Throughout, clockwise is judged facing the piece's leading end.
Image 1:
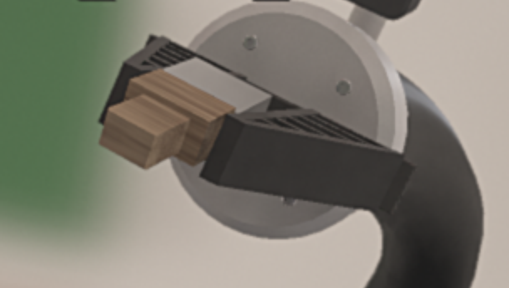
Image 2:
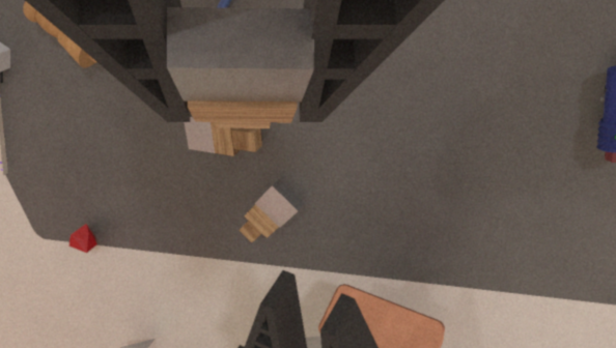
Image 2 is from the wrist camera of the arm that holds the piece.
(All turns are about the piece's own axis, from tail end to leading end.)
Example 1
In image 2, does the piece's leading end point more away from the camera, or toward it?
Away
